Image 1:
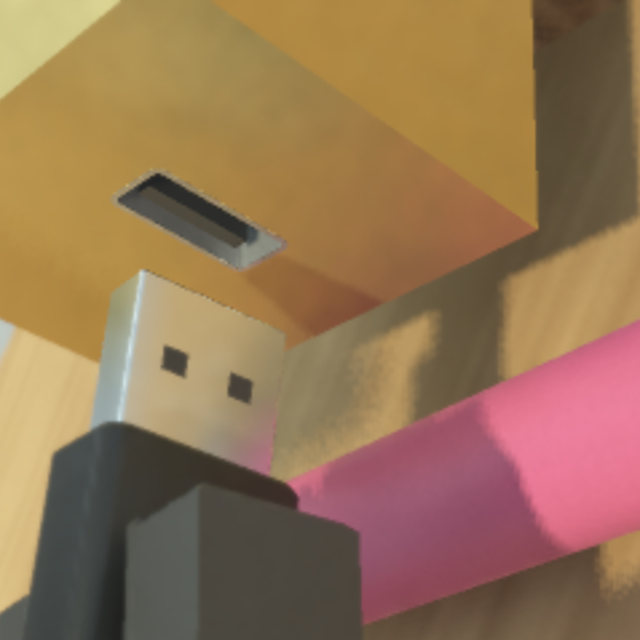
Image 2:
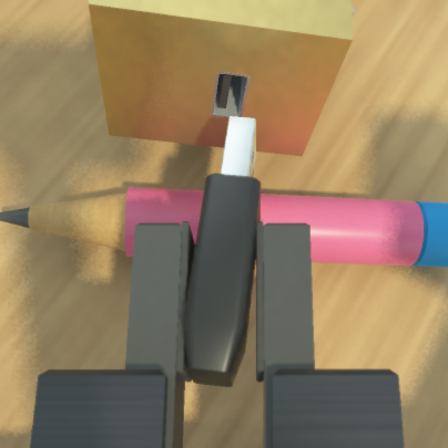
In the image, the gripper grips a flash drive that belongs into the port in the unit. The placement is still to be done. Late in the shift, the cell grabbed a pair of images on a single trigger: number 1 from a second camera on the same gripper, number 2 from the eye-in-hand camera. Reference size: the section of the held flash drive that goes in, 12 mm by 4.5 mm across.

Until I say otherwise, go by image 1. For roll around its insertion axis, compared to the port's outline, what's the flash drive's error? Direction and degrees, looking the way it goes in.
Counterclockwise 8°
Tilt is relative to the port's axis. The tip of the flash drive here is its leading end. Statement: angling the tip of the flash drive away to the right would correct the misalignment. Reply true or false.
false
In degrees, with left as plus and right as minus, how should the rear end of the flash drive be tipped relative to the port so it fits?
-4°
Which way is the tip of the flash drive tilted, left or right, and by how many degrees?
Right, 4 degrees
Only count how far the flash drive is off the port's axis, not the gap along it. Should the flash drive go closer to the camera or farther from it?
Farther
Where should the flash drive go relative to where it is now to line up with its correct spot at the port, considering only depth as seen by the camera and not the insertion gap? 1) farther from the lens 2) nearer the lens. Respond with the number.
1
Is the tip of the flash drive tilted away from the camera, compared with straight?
No
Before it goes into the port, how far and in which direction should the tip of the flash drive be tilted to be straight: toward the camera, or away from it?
2° away from the camera
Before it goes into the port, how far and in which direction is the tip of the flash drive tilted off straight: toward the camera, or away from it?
2° toward the camera
